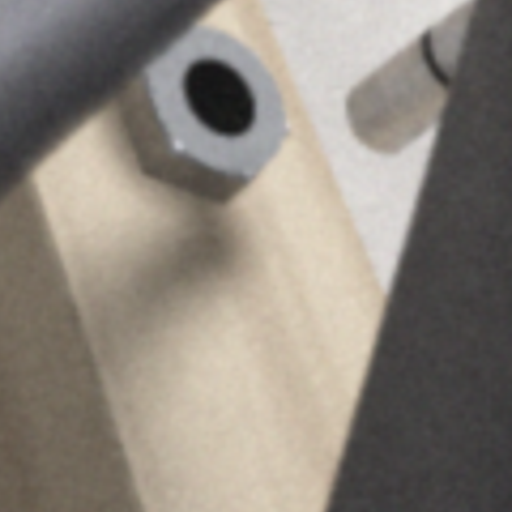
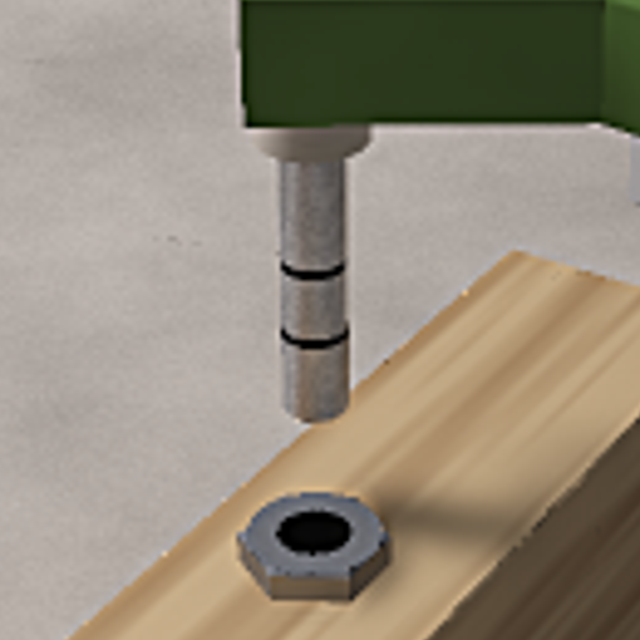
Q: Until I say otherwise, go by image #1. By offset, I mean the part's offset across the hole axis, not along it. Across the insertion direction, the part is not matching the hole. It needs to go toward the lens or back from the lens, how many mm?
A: Toward the lens, 1.8 mm.
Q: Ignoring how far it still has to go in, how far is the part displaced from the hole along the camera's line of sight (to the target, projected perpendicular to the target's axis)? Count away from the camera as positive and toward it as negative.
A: +1.8 mm
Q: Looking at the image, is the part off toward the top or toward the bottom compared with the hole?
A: It's off toward the bottom of the image.
